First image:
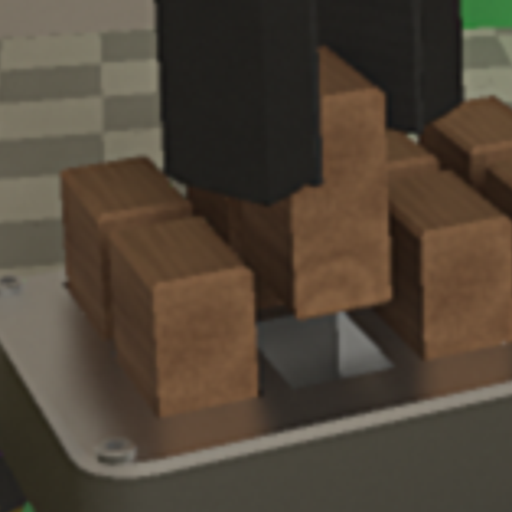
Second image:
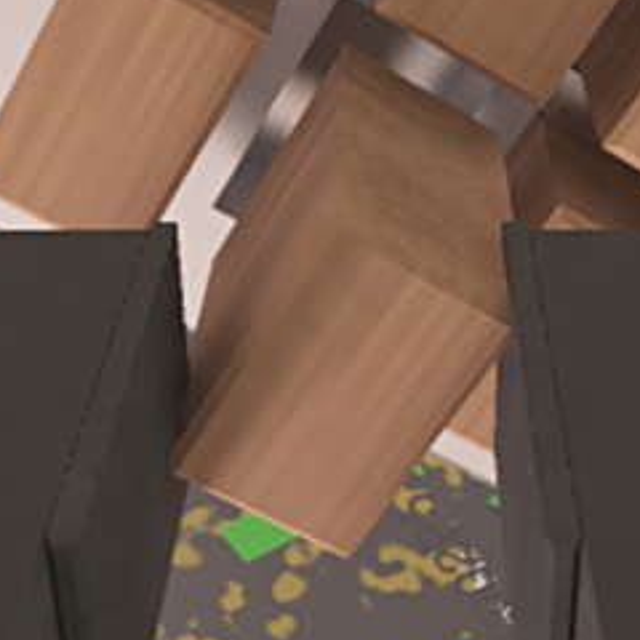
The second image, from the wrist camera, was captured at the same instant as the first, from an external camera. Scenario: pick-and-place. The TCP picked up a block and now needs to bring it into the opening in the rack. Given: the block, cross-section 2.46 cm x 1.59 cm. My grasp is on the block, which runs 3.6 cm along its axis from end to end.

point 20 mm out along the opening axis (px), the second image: [343, 235]
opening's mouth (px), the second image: [350, 146]
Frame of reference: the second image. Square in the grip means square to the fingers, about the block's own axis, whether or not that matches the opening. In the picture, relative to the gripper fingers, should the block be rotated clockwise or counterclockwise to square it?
It should be rotated counterclockwise.
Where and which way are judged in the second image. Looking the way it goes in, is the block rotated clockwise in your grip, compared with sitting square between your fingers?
Yes
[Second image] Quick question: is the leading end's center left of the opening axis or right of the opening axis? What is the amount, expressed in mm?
right, 1 mm
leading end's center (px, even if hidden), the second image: [352, 193]
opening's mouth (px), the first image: [316, 346]
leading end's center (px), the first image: [317, 285]
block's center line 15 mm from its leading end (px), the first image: [313, 198]
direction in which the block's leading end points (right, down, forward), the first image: [0.02, 0.97, 0.24]
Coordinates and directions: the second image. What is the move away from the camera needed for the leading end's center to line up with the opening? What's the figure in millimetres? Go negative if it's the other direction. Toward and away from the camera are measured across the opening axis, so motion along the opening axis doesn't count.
0
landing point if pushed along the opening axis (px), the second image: [355, 149]
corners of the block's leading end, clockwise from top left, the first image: [253, 268], [333, 252], [383, 303], [300, 320]
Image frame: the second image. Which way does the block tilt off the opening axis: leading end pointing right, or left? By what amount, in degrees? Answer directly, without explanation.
0 degrees
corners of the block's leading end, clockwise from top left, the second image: [350, 53], [484, 132], [355, 320], [227, 252]
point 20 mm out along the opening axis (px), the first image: [311, 230]
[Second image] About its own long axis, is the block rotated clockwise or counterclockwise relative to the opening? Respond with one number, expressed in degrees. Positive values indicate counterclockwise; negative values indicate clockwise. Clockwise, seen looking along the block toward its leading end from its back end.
0
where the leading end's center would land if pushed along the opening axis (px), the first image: [319, 345]
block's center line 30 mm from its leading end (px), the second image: [341, 359]
